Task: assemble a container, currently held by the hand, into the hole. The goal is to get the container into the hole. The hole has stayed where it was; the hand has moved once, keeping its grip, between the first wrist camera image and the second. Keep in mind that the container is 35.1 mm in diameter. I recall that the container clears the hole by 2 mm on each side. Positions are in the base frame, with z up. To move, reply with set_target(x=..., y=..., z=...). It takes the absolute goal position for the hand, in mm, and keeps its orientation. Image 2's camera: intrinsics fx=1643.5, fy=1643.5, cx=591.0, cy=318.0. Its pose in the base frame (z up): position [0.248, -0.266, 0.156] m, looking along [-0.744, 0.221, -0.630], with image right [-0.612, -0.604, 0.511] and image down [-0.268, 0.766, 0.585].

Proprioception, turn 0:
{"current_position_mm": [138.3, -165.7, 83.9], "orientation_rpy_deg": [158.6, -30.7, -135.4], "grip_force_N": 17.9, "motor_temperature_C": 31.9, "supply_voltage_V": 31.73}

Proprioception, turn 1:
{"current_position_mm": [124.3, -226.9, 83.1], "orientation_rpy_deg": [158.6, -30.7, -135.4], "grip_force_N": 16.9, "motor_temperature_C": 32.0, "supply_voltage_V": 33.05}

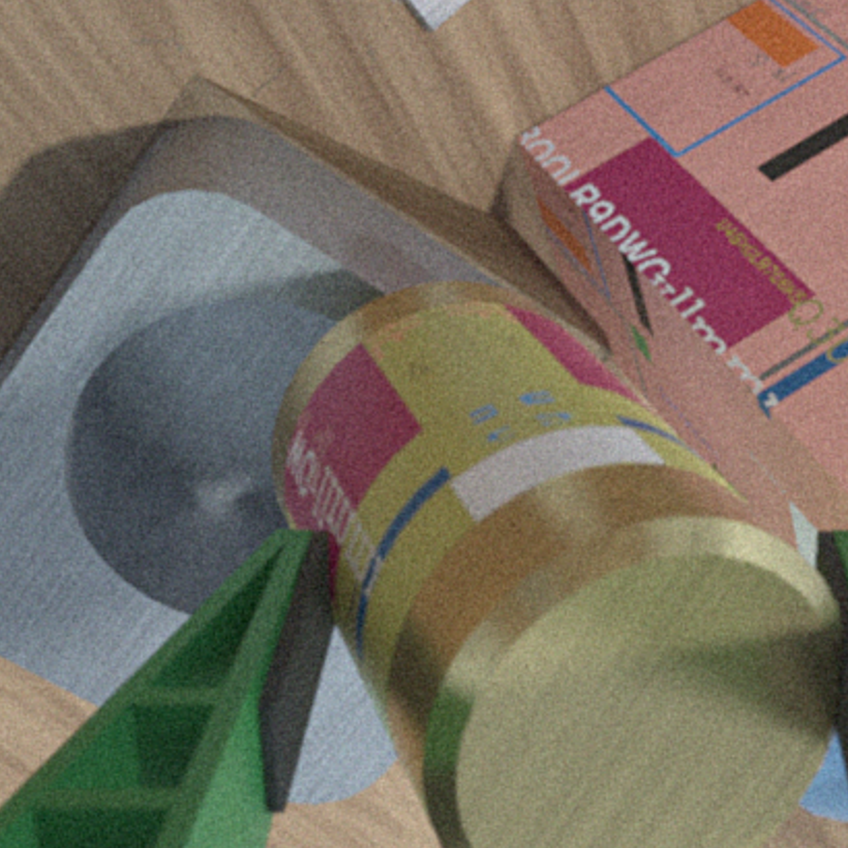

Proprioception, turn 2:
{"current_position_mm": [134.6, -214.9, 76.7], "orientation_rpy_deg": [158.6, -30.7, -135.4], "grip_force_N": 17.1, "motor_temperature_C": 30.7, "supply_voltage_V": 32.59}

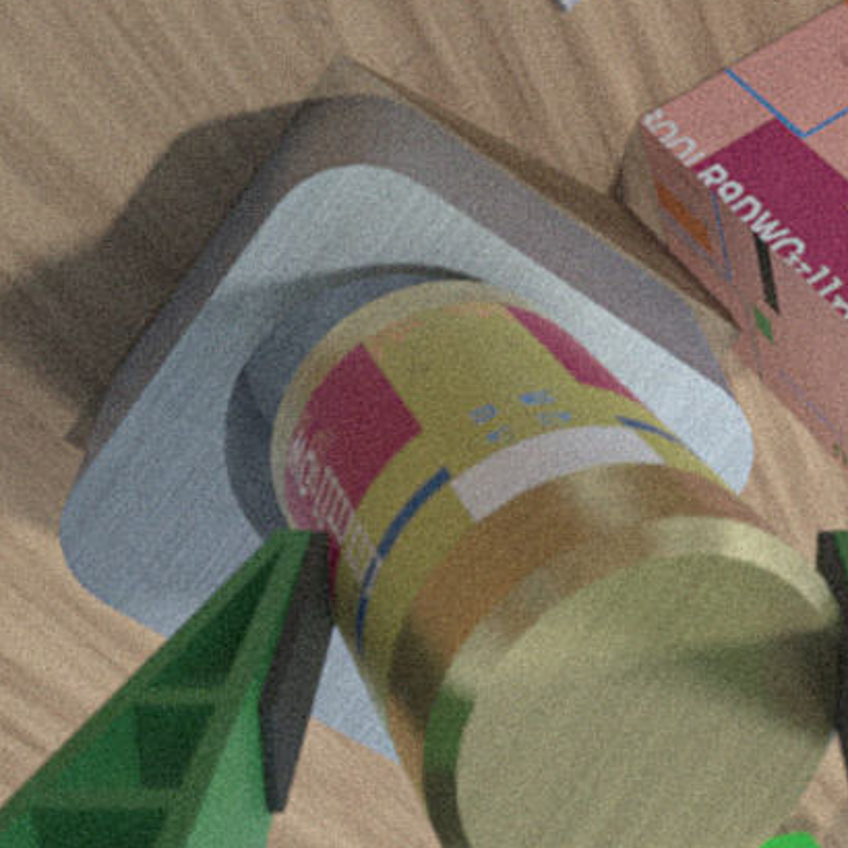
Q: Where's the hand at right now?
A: [134.6, -214.9, 76.7]
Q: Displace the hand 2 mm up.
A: set_target(x=134.6, y=-214.9, z=78.7)
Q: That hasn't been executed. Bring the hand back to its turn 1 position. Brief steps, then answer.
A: Now at [134.6, -214.9, 76.7]
Move by [-10.3, -12.0, 6.4]
x: 134.6 - 10.3 = 124.3
y: -214.9 - 12.0 = -226.9
z: 76.7 + 6.4 = 83.1
Answer: set_target(x=124.3, y=-226.9, z=83.1)
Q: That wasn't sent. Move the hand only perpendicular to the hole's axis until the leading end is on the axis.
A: set_target(x=134.6, y=-210.1, z=76.7)
